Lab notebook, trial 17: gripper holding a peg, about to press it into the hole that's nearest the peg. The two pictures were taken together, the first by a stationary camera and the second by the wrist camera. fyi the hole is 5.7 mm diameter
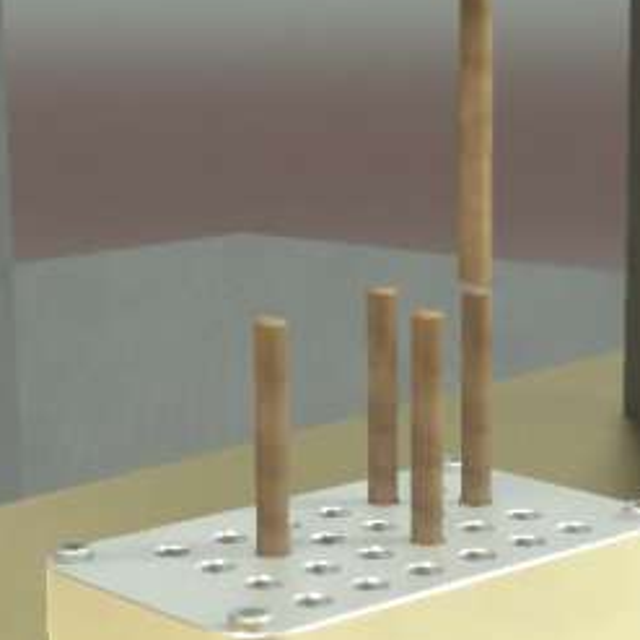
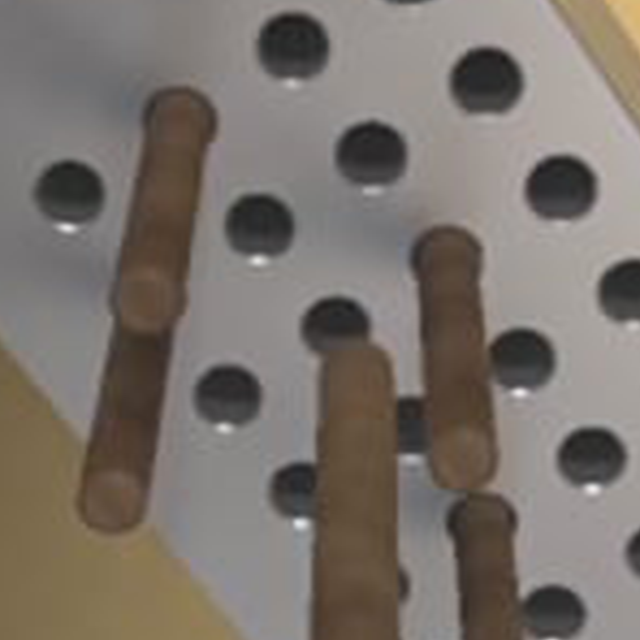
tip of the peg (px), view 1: (474, 282)
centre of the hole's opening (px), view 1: (476, 527)
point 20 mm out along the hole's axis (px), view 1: (477, 405)
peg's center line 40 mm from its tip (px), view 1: (475, 24)
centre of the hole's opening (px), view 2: (371, 156)
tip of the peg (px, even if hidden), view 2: (356, 369)
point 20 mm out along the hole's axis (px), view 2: (372, 251)
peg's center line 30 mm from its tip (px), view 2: (355, 599)
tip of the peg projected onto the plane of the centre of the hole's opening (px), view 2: (357, 159)
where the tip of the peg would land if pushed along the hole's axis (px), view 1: (473, 525)
